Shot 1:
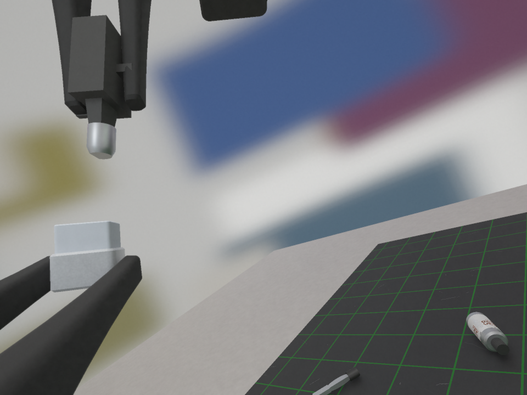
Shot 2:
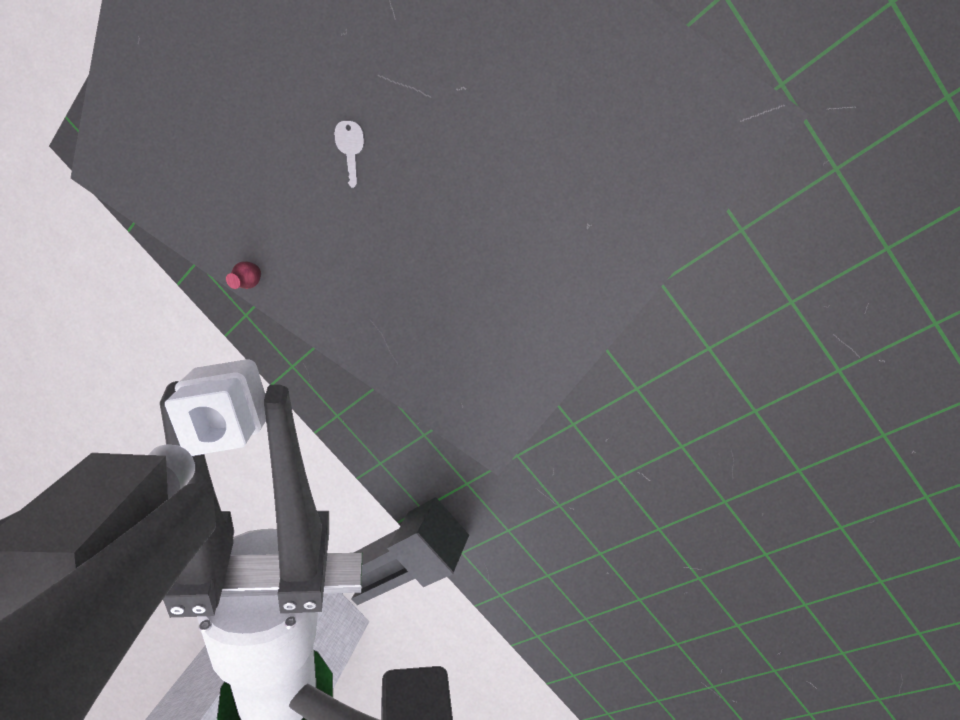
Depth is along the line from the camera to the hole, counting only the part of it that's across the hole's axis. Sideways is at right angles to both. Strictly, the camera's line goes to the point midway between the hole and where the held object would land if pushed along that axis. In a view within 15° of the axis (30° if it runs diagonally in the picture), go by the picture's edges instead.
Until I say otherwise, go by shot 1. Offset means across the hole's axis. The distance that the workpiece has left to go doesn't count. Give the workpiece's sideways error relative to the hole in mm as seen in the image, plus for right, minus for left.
+5 mm

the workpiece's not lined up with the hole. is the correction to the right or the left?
to the left

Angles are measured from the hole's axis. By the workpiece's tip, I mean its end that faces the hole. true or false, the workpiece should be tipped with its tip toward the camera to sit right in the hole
false

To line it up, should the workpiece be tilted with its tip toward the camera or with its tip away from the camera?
Tilt it 3° with its tip away from the camera.

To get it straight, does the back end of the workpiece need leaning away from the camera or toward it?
Toward the camera

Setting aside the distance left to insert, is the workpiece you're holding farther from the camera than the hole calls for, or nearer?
Farther

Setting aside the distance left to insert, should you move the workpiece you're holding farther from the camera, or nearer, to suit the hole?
Nearer

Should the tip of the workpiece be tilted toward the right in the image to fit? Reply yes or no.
yes
